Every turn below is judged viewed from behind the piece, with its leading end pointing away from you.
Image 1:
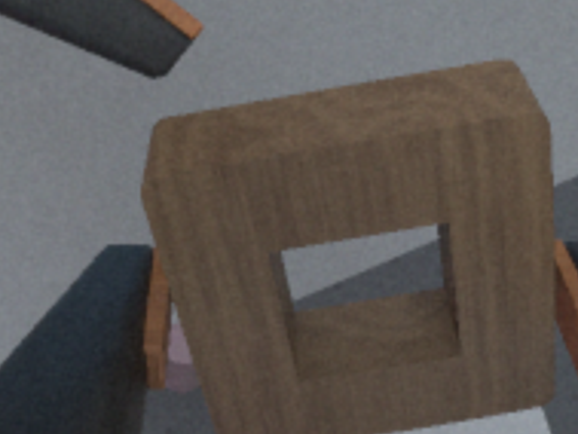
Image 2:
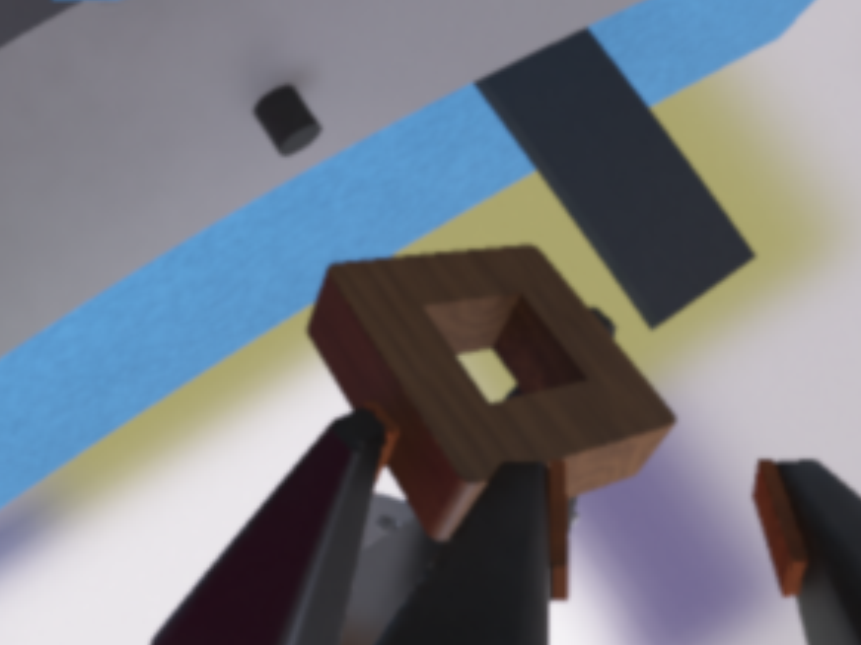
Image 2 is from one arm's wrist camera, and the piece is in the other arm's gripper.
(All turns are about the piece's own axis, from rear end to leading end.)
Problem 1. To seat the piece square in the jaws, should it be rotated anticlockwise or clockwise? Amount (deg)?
Clockwise, 12°
